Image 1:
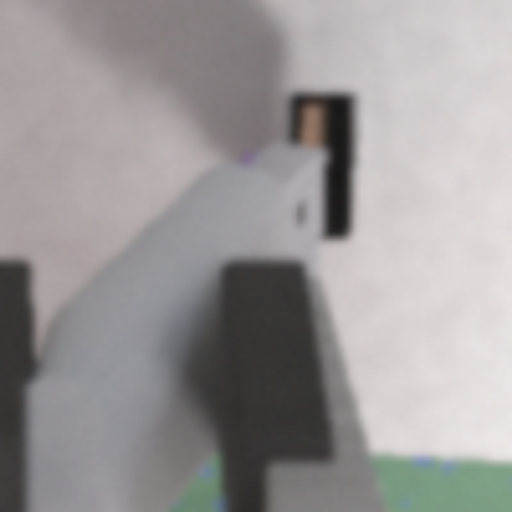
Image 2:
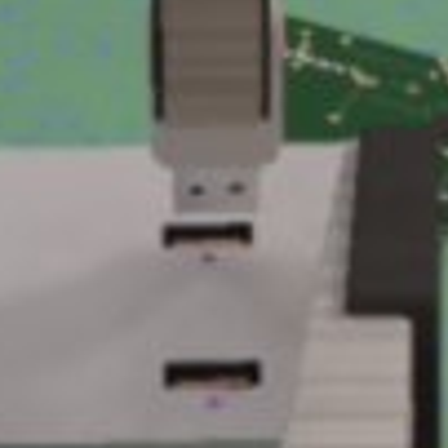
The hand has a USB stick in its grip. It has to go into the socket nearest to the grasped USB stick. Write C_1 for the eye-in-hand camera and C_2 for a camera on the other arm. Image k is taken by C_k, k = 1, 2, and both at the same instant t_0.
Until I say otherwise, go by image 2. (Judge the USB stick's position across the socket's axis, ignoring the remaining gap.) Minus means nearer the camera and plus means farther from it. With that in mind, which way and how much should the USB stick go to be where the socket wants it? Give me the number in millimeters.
+1.6 mm
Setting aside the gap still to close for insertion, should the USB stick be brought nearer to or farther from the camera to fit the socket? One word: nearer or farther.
farther
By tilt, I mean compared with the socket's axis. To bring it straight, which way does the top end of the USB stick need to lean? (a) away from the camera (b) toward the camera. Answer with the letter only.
a
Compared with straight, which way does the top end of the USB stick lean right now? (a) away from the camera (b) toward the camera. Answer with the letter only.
b
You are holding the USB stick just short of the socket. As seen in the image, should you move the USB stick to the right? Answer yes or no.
No
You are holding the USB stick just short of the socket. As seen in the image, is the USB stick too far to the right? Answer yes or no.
Yes
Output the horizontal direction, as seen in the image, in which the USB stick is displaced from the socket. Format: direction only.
right
